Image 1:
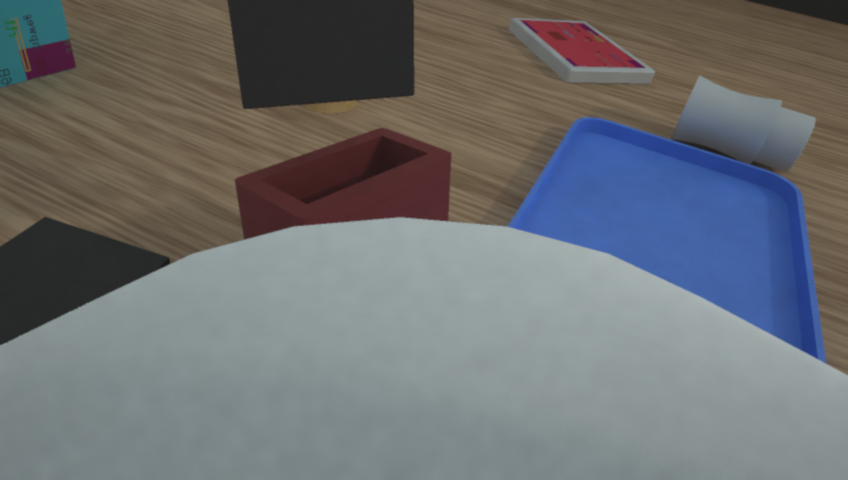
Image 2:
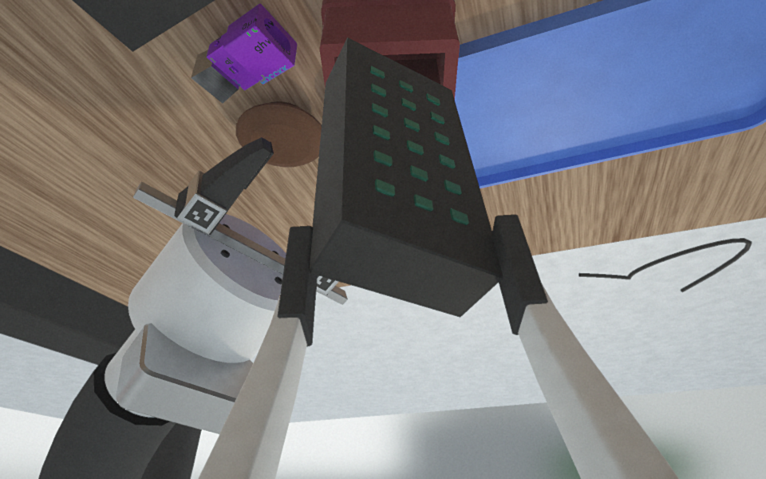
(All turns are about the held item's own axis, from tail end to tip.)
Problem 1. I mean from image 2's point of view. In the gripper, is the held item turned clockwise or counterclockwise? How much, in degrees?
Clockwise, 30 degrees

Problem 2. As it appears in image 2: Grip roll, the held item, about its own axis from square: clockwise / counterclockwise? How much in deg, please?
Clockwise, 30 degrees

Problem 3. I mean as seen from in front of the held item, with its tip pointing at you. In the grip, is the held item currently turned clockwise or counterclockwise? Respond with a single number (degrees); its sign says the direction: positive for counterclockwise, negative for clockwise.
30

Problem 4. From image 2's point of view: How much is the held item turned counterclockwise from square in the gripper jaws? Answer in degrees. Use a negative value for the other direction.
-30
